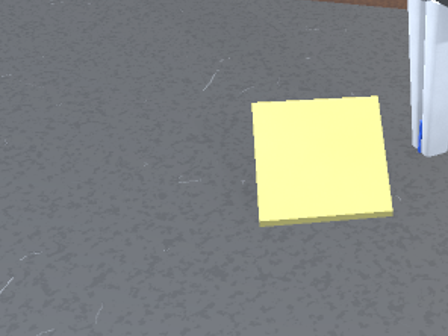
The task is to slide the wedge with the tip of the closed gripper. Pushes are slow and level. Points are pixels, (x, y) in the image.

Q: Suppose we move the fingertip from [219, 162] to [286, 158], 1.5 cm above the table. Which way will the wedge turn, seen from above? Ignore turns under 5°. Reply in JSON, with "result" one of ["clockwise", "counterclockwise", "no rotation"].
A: {"result": "no rotation"}
